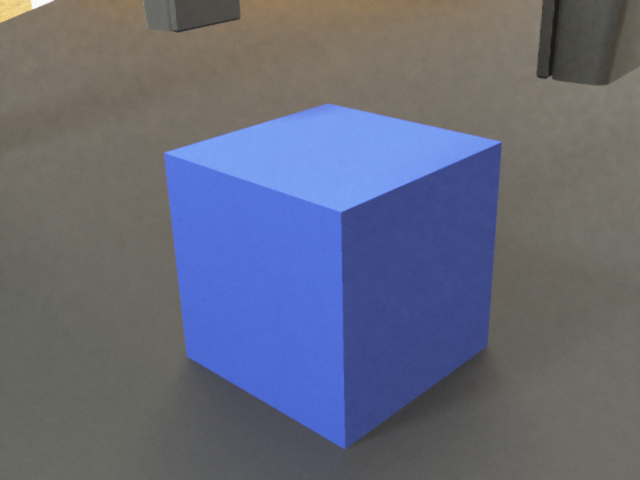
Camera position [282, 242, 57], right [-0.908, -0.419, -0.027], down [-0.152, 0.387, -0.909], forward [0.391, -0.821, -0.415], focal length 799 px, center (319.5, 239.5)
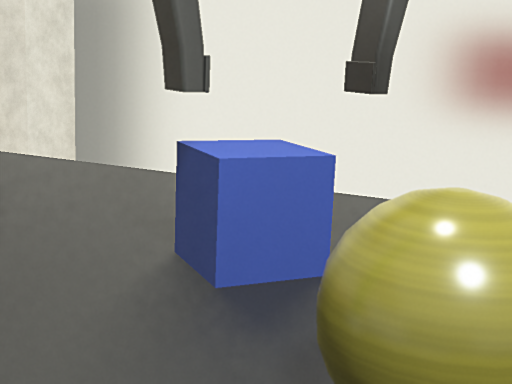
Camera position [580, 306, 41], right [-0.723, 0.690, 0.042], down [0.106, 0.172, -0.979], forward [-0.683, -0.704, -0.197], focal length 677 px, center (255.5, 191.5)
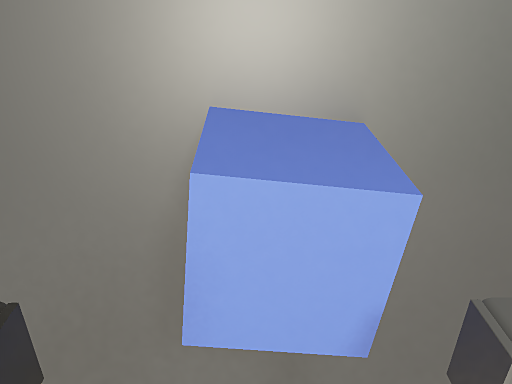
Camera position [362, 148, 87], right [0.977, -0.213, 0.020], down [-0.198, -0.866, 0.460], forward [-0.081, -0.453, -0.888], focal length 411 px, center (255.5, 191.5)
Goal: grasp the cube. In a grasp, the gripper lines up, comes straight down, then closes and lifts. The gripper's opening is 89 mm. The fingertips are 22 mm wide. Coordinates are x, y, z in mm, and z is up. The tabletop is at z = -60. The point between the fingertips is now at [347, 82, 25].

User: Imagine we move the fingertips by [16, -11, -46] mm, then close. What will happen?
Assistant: It's held firmly, and lifts cleanly.

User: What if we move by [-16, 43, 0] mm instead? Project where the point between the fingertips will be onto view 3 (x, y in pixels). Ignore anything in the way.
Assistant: [92, 172]
